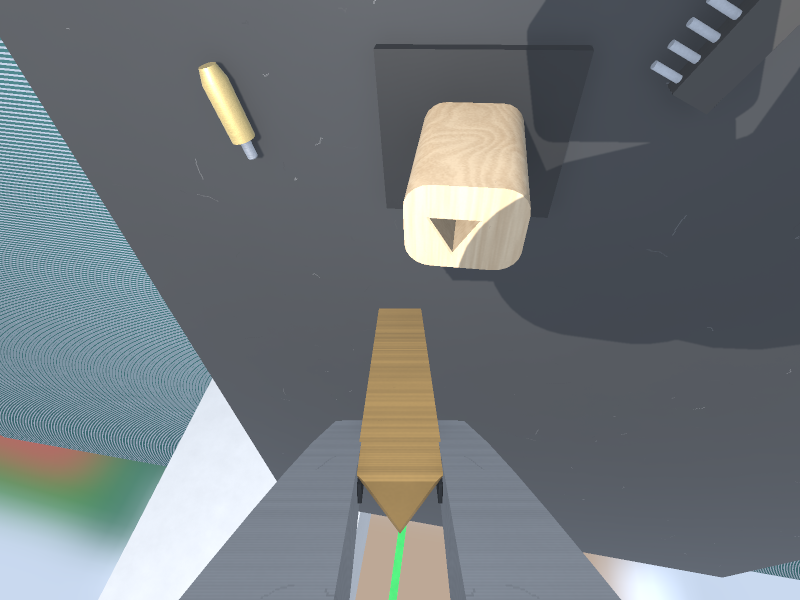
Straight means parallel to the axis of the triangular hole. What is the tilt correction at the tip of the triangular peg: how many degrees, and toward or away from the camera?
32° toward the camera
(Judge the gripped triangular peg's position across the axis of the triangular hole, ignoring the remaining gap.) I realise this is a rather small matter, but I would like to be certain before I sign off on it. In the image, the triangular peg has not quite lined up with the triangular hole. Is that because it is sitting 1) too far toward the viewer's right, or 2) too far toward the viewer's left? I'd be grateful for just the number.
2
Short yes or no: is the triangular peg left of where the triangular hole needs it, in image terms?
Yes
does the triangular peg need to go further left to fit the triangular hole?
no
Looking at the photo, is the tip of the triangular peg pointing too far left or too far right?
It's pointing too far left.
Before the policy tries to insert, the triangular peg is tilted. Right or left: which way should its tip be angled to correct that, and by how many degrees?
Right, 6 degrees
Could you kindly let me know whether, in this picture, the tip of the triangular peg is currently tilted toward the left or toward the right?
The tip is tilted toward the left.
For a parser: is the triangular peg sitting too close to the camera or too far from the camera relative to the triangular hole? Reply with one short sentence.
It is too far from the camera.
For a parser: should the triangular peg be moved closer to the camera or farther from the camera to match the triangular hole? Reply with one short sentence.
It should be moved closer to the camera.
